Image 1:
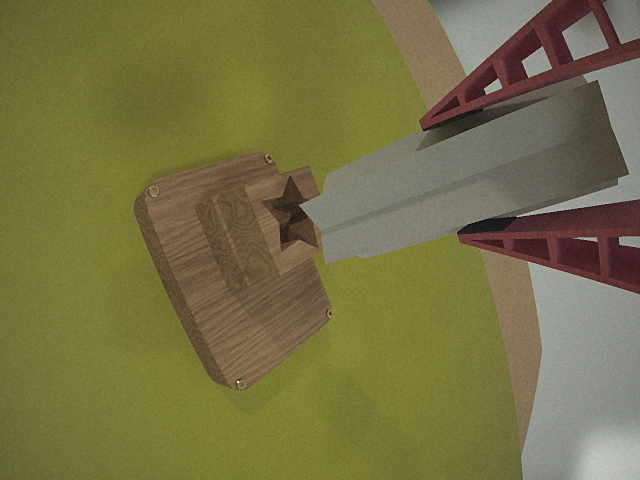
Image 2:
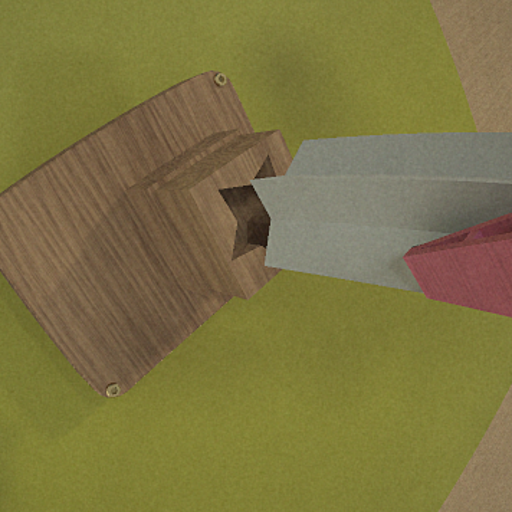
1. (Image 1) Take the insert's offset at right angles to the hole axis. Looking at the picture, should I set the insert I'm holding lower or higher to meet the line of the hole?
higher
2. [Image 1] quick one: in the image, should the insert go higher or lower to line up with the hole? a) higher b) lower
a
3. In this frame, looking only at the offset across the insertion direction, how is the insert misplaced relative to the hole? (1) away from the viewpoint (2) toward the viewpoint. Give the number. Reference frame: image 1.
2
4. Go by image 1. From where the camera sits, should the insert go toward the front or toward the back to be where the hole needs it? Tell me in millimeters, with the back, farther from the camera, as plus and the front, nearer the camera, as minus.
+5.9 mm
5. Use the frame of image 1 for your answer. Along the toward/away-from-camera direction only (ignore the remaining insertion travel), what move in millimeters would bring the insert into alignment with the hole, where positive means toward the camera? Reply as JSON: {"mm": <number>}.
{"mm": -5.9}
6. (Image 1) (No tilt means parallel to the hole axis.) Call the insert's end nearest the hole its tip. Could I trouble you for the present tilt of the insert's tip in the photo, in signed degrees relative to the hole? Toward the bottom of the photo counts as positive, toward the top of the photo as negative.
+3.9°
